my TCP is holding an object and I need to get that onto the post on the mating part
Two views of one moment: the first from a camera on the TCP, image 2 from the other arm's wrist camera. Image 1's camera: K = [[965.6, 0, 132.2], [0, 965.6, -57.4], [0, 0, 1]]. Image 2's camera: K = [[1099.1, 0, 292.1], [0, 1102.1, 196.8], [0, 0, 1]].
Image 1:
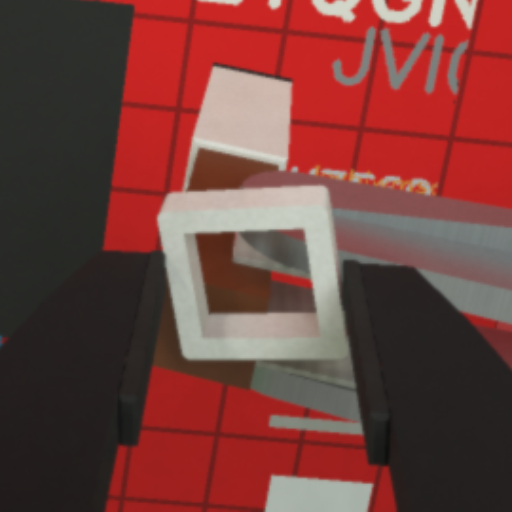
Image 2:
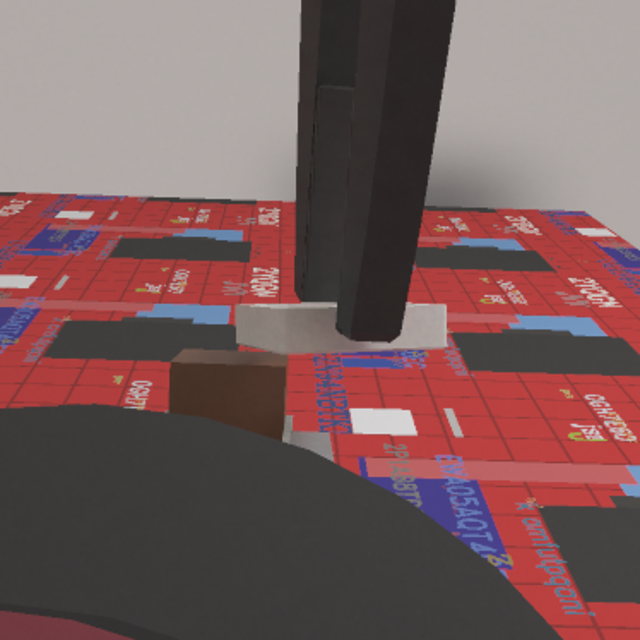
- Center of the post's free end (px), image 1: (207, 332)
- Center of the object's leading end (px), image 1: (256, 262)
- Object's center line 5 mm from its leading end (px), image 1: (252, 282)
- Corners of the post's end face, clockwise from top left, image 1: (164, 273), (269, 299), (249, 390), (147, 364)
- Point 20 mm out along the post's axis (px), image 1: (191, 426)
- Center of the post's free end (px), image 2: (232, 357)
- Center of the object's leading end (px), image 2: (336, 346)
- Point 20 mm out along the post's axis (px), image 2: (237, 213)
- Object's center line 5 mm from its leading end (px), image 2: (336, 309)
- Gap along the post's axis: 2.5 mm
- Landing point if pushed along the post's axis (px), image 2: (336, 365)
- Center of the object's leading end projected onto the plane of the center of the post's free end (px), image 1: (257, 252)
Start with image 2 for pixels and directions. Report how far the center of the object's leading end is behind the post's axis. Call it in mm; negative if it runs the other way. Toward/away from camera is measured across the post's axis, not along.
-5.0
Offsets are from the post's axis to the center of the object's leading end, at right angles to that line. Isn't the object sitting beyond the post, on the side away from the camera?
No
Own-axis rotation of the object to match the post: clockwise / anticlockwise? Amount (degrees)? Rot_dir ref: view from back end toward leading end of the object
19° clockwise
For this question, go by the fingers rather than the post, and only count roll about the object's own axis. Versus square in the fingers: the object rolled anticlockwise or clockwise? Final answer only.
Anticlockwise
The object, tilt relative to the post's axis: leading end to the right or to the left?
Right
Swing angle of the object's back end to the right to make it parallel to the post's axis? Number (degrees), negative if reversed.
+3
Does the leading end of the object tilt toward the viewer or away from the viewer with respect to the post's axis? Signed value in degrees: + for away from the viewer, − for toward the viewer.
-3
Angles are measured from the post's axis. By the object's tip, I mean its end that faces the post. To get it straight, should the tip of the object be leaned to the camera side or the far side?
Lean it 3° to the far side.
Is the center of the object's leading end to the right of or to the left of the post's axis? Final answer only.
Right
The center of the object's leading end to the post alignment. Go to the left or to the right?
Left
